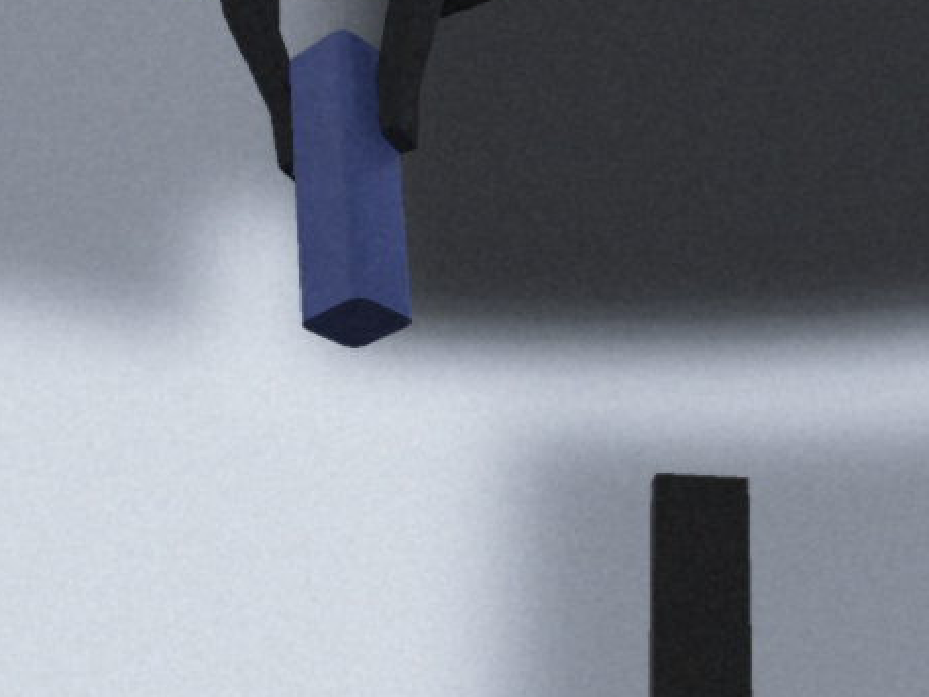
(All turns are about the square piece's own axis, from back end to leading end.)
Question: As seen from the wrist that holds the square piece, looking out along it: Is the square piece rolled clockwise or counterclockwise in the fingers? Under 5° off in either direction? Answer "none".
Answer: clockwise

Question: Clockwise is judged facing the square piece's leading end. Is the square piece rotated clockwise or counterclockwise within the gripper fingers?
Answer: counterclockwise

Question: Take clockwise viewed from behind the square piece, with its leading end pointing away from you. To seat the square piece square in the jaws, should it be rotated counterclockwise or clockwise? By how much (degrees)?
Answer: counterclockwise, 15°
